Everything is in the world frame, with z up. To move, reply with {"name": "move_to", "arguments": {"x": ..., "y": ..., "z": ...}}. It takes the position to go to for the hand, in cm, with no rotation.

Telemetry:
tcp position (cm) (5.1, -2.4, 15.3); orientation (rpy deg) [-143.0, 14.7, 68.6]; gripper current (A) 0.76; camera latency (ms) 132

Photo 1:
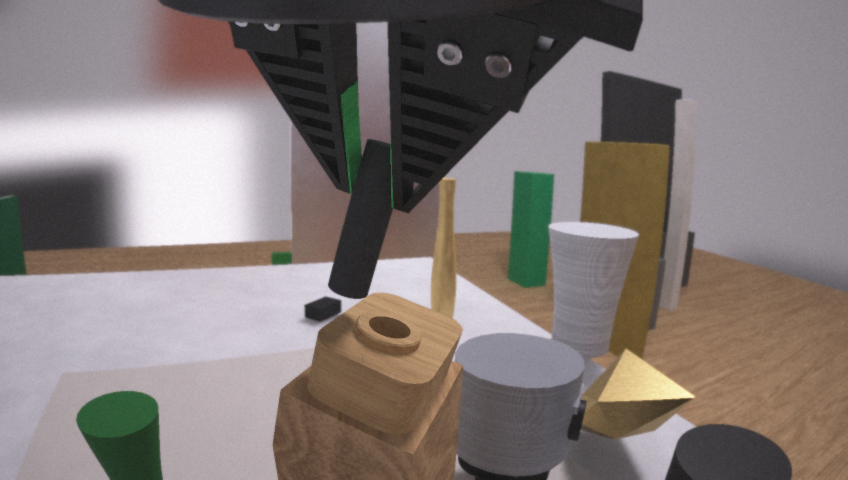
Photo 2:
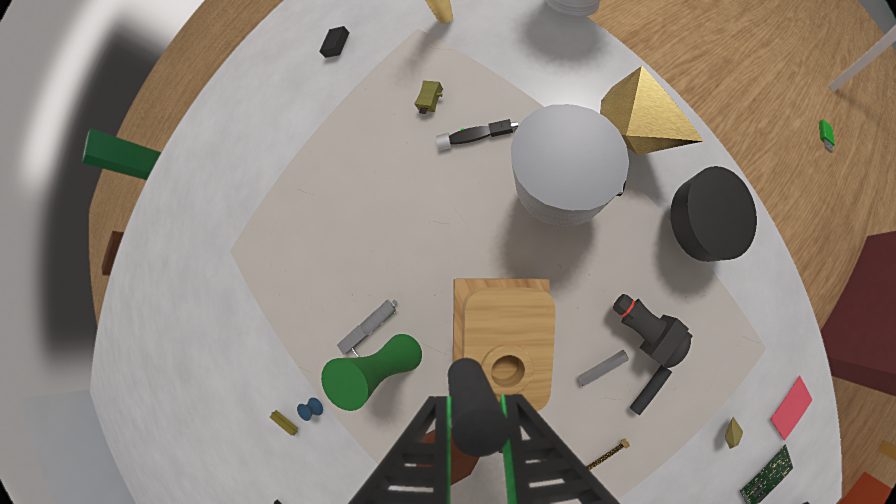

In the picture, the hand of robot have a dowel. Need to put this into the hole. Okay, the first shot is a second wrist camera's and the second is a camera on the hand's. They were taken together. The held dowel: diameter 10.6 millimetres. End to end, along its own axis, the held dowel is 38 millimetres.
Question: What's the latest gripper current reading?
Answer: 0.76 A

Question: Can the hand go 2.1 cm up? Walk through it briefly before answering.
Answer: Now at (5.1, -2.4, 15.3)
Move by (0.0, 0.0, 2.1)
x: 5.1 + 0.0 = 5.1
y: -2.4 + 0.0 = -2.4
z: 15.3 + 2.1 = 17.4
Answer: {"name": "move_to", "arguments": {"x": 5.1, "y": -2.4, "z": 17.4}}
